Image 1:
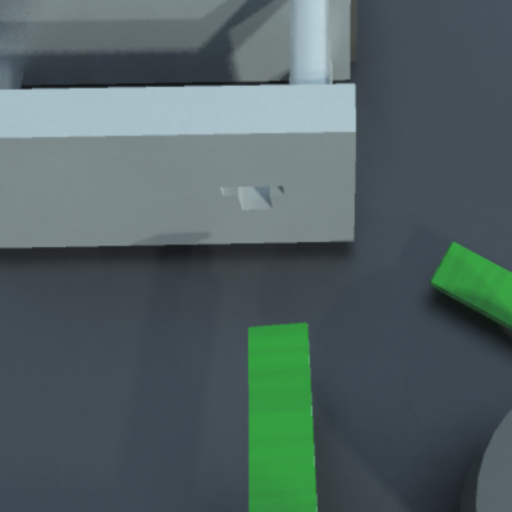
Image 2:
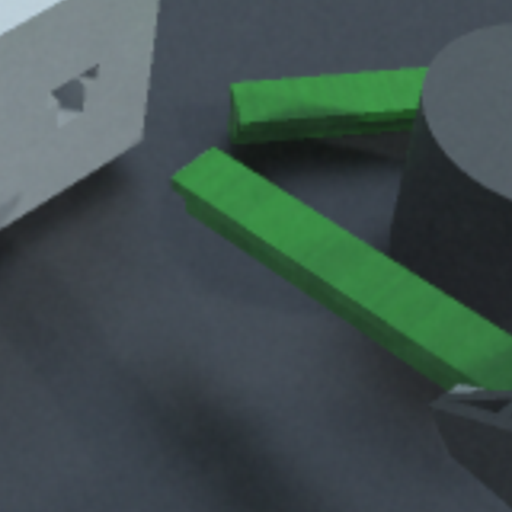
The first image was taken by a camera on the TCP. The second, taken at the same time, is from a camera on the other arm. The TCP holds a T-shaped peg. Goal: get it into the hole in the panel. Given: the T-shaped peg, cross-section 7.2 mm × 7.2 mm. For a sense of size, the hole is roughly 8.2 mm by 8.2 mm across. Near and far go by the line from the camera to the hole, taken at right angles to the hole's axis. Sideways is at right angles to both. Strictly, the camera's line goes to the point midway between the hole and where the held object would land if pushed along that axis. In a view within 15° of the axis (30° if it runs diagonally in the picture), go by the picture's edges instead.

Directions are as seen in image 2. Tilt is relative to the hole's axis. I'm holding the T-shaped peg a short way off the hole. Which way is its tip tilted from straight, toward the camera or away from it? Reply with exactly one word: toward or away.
away
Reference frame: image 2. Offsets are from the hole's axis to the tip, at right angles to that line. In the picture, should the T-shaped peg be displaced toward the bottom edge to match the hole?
Yes
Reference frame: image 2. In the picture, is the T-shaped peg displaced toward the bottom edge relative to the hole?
No
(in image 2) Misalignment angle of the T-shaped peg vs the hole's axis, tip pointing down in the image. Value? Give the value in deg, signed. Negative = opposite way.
+8
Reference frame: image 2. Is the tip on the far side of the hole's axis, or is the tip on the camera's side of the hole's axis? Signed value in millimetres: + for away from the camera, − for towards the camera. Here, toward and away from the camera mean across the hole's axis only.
+2.5
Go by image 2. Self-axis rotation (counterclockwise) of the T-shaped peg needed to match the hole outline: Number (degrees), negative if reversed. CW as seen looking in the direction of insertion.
0
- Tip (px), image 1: [280, 335]
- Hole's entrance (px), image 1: [254, 198]
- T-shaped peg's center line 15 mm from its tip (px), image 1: [283, 459]
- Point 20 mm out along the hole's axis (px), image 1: [249, 349]
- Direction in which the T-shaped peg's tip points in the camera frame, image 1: [-0.08, -0.79, 0.61]
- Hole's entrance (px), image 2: [71, 99]
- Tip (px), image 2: [191, 182]
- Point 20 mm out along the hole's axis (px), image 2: [179, 203]
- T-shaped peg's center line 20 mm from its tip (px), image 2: [322, 269]
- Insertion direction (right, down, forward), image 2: [-0.60, -0.59, 0.54]
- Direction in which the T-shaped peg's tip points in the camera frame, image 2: [-0.63, -0.42, 0.65]
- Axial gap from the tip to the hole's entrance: 18.2 mm
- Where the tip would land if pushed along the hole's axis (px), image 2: [94, 90]
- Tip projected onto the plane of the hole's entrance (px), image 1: [282, 199]
